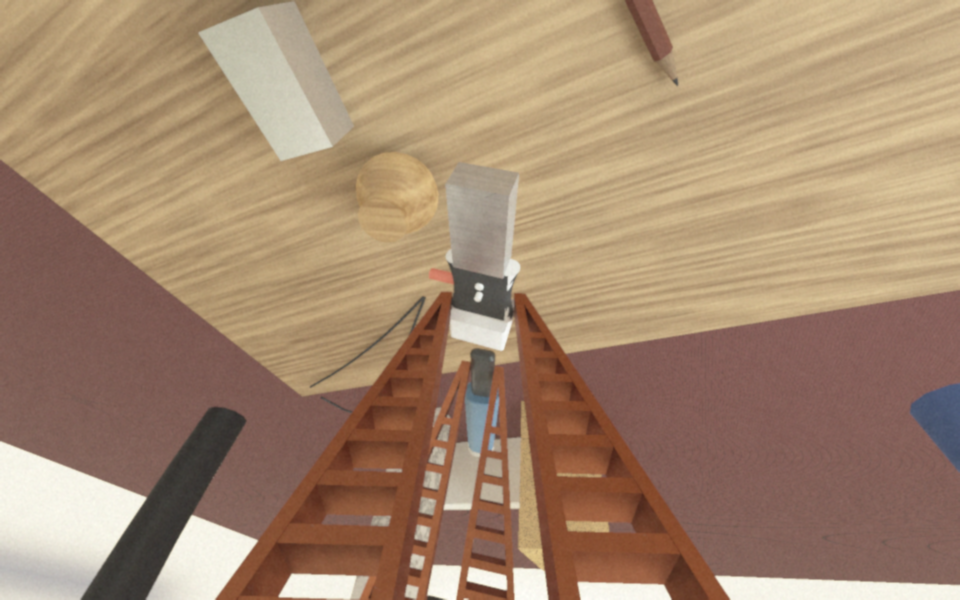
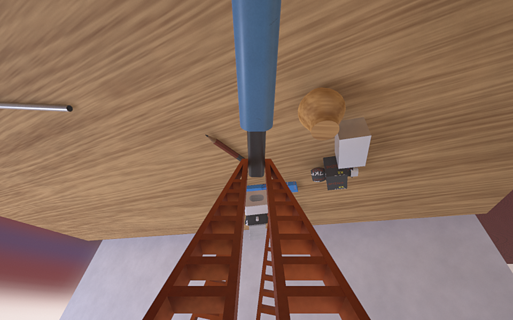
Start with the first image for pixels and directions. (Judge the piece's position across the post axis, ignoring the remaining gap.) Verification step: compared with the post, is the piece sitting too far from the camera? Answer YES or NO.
NO

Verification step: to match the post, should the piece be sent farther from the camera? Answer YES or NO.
YES

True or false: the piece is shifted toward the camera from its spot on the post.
True

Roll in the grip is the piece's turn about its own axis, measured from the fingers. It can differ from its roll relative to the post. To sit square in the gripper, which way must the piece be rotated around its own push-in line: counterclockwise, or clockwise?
It must be rotated counterclockwise, by 16 degrees.

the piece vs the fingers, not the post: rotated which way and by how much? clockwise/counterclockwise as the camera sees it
clockwise, 16°

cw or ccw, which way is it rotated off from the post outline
cw

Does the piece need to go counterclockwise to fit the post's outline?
Yes

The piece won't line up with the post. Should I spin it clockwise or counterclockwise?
Spin it 7° counterclockwise.
